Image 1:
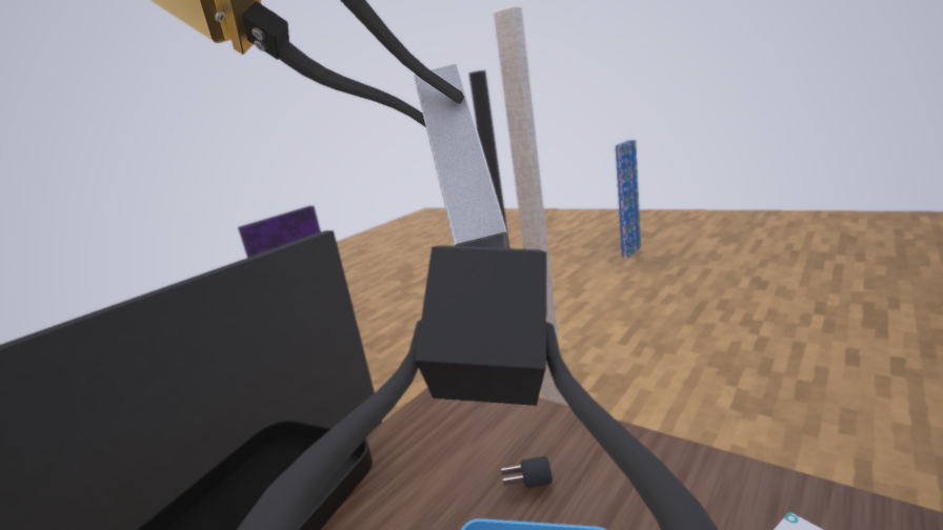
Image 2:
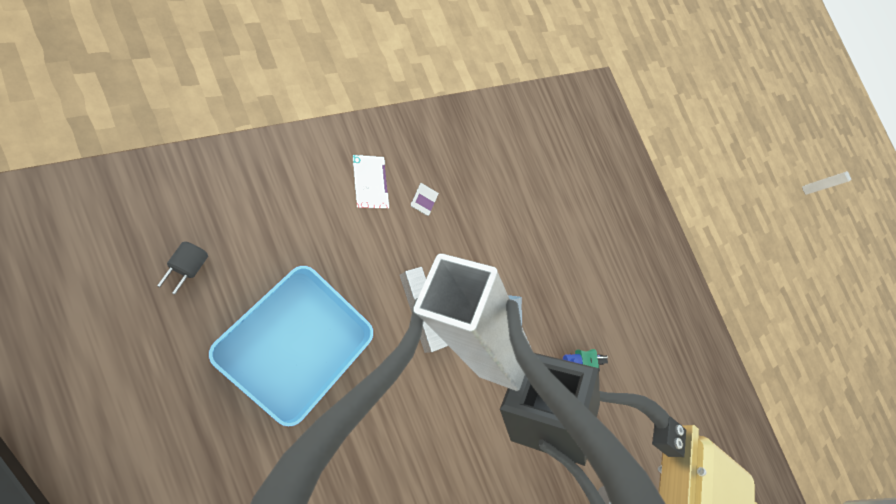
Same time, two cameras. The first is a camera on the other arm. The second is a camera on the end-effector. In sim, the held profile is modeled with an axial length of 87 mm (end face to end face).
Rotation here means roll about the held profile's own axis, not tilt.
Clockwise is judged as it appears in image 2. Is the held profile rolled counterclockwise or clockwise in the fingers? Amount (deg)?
Clockwise, 20°
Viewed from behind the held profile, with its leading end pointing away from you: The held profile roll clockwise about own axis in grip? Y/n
Yes
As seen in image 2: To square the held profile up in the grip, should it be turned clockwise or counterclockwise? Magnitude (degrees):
Counterclockwise, 20°
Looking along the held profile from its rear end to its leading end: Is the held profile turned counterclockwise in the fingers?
No
